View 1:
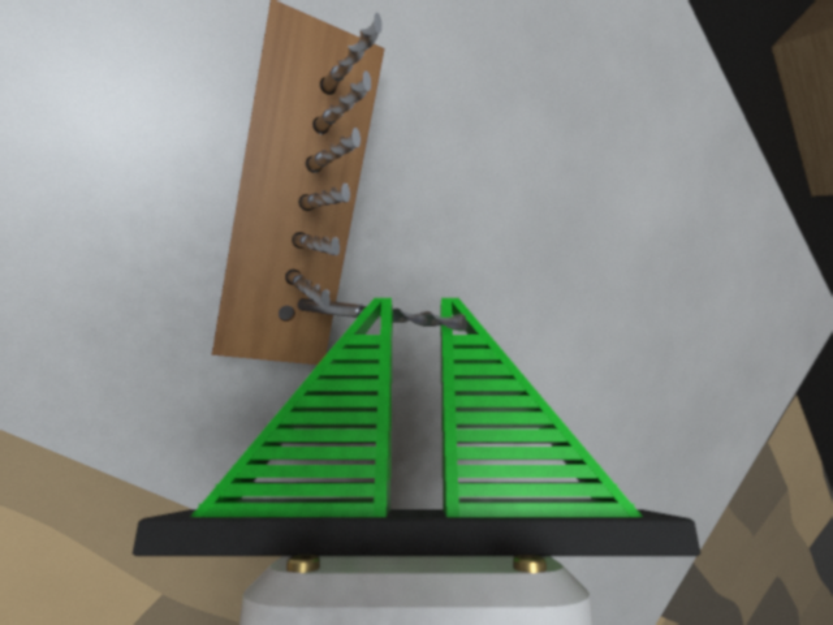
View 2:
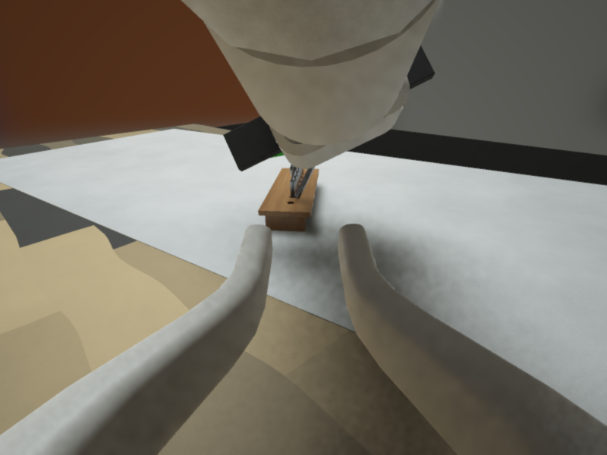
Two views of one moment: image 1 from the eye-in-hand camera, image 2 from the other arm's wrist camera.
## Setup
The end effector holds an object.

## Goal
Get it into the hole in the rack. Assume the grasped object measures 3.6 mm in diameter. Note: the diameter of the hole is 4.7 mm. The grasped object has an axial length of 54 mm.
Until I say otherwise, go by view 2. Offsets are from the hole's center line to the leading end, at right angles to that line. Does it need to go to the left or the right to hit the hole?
left

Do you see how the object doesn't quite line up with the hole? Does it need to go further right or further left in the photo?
It needs to go further left.

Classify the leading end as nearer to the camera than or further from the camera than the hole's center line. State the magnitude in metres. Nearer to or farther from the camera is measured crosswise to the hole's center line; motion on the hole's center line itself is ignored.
0.0030 m further

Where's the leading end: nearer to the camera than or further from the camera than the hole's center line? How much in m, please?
0.0030 m further

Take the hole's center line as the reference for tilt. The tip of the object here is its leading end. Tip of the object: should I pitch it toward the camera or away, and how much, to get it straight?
Away, 6°

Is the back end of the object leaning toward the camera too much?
No

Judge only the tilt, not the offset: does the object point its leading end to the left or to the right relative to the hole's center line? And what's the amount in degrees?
26° left

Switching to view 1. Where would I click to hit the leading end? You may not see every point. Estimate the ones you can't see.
(301, 304)

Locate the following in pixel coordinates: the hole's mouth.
(286, 313)

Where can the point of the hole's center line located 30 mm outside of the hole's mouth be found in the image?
(306, 337)

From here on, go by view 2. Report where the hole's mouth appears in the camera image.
(290, 202)

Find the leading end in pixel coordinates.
(296, 197)

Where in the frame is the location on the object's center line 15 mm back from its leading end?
(307, 176)

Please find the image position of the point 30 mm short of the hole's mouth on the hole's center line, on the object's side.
(289, 154)

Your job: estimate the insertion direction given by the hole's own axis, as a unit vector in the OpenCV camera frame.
[0.01, 0.90, 0.44]

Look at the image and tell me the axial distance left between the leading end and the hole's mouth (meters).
0.0021

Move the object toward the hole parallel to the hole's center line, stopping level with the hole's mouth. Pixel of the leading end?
(296, 200)

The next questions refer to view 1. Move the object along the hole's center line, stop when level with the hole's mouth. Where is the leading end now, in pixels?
(300, 303)

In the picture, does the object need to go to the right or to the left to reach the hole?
It needs to go to the left.

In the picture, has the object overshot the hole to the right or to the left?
It has overshot to the right.
